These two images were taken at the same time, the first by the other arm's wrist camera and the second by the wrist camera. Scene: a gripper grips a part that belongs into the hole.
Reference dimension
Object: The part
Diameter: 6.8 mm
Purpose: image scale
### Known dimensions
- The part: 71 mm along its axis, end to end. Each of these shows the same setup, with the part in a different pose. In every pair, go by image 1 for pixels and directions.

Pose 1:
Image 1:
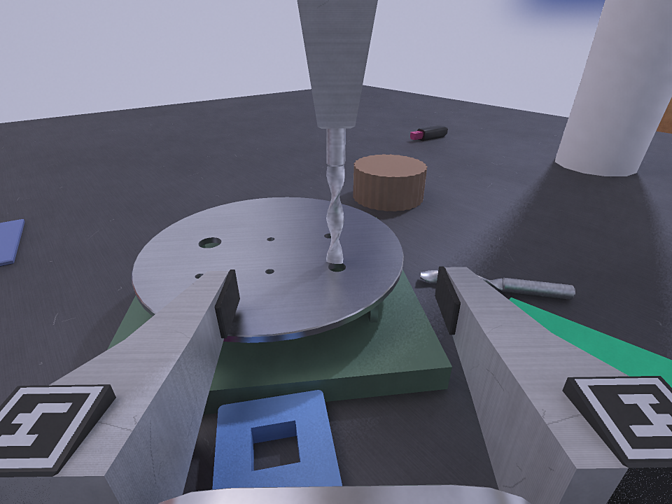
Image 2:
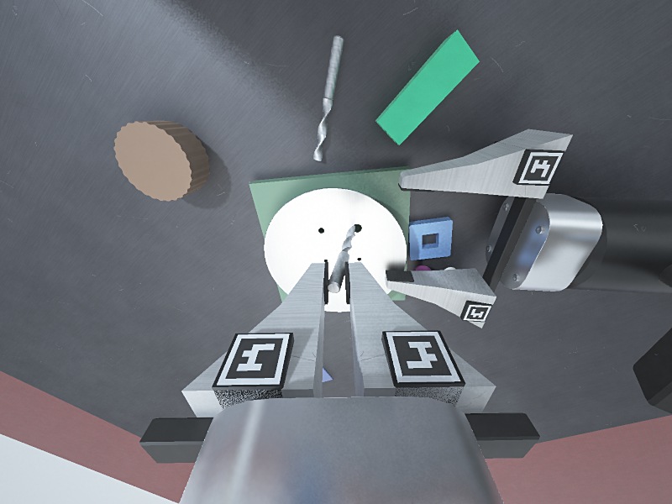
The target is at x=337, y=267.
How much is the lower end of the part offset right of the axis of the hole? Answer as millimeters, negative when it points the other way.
-1.0
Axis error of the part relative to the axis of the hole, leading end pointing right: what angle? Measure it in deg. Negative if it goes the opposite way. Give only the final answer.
0
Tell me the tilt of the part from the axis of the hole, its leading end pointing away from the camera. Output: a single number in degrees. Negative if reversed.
-7
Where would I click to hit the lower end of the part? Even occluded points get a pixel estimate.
x=334, y=262

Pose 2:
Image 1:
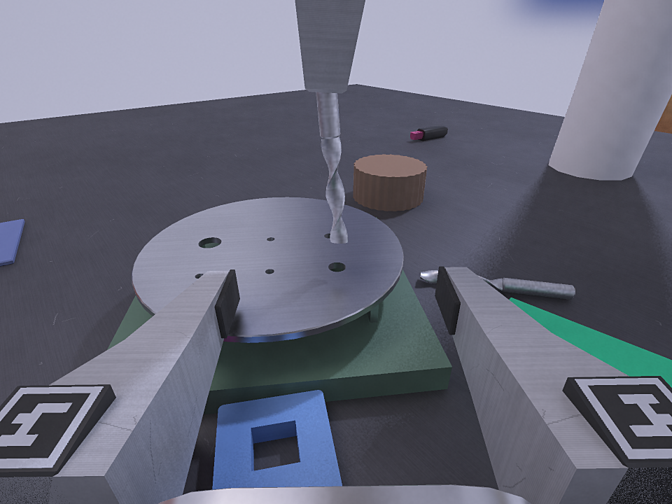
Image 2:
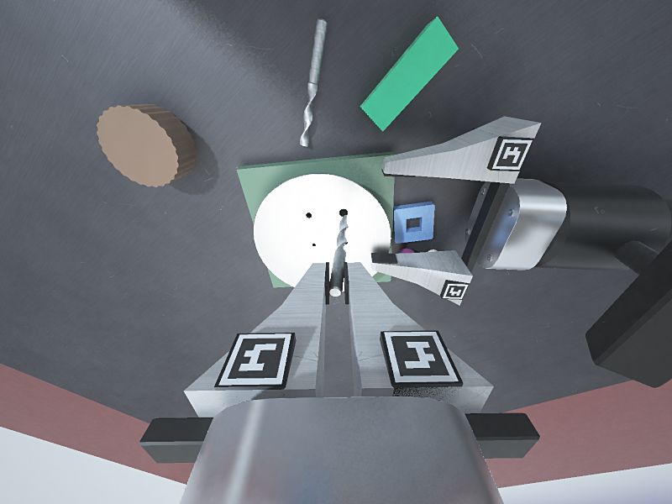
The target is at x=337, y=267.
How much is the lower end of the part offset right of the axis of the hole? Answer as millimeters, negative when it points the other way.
+0.8
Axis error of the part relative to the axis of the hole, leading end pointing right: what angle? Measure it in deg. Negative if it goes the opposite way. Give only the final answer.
+5
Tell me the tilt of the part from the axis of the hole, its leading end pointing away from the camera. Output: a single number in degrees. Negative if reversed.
-3
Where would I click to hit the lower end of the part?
x=339, y=241

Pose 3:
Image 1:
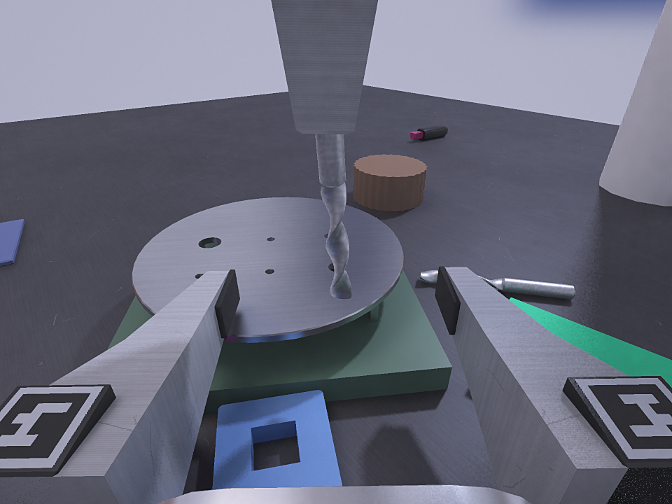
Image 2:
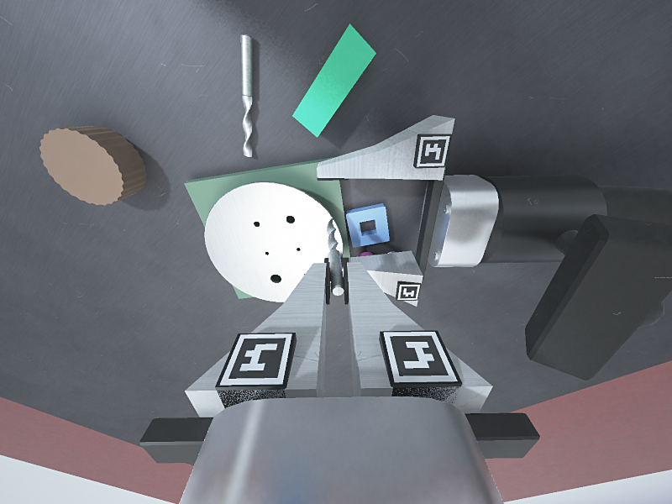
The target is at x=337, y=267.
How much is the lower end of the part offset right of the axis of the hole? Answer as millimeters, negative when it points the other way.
+1.5
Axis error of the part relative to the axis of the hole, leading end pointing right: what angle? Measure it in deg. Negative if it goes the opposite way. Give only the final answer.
+4
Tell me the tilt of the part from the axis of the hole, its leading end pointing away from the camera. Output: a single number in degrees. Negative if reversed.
+5
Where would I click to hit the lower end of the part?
x=341, y=295
